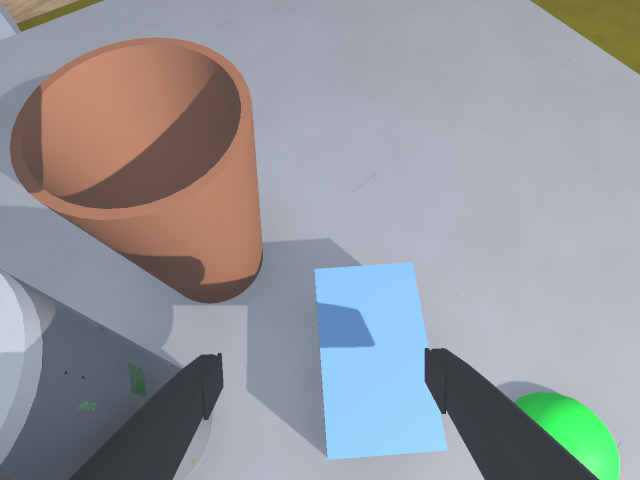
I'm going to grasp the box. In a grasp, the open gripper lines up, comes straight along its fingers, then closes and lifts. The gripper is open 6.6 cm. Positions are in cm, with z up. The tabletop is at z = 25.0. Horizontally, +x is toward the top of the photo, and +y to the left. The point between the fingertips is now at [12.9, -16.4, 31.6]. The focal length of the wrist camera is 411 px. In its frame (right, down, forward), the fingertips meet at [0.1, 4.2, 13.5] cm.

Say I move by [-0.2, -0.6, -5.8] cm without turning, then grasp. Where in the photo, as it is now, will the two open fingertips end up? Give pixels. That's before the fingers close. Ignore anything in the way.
[264, 396] and [410, 392]

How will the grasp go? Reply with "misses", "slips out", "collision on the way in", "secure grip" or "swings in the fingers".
collision on the way in
